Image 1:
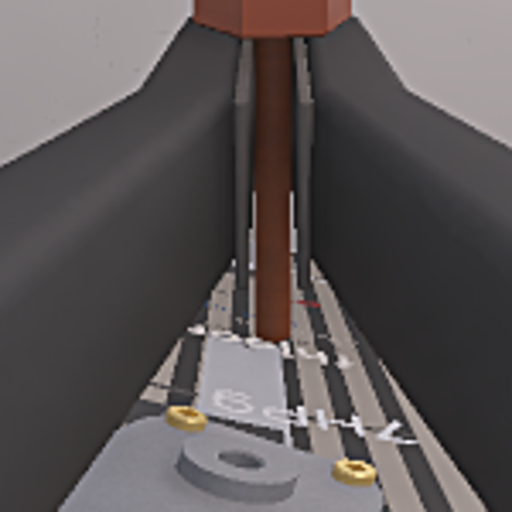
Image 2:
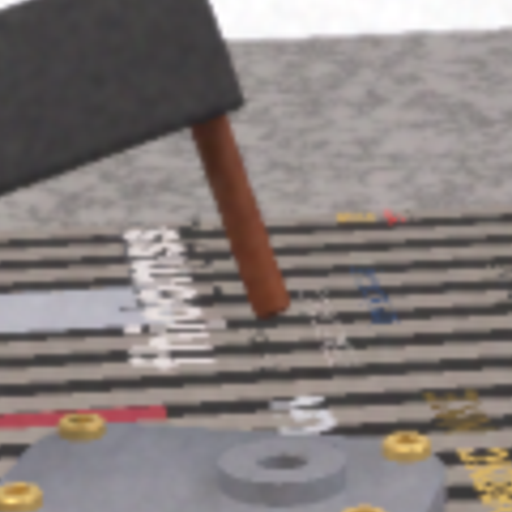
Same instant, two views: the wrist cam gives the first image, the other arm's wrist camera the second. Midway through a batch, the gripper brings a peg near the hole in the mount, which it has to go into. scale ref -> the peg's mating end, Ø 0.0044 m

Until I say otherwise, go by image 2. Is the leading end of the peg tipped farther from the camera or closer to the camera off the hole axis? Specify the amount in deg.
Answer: Closer, 12°

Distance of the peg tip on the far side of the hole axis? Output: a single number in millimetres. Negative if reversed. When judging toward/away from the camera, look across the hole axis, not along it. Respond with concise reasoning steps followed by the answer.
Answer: Image 2: leading end at (274, 315), hole at (282, 460)
Image 1: leading end at (273, 337), hole at (240, 458)
Let g be the gap along the axis, d the offset away from image 2's camera, and s the offset to the right in image 2
s ≈ -0.5 mm
In image 2 it looks 16.1 mm out along the axis: 0.94 g + 0.34 d = 16.1
In image 1 it looks 0.0 mm across the axis (right is positive): -1.0 d + 0.02 s = 0.0
Solving: g = 17.1 mm, d = 0.0 mm
=> 0.0

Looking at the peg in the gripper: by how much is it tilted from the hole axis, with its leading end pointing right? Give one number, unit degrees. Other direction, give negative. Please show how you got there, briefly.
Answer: Leading end at (274, 315)
20 mm back along its center line: (214, 141)
If it were straight, that would be at (270, 135)
The difference has a component of 56.5 px left
At about 9.12 px/mm, that's 56.5 / 9.12 = 6.2 mm
Its top leans asin(6.2 / 20) = 18° that way, so its leading end points right
=> +18
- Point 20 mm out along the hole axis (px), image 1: (278, 315)
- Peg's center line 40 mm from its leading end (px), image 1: (273, 25)
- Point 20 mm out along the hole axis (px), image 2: (278, 290)
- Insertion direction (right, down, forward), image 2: [0.02, 0.87, 0.49]
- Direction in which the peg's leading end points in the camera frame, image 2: [0.33, 0.90, 0.28]
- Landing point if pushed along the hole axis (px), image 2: (277, 460)
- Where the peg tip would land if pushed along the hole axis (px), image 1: (240, 459)
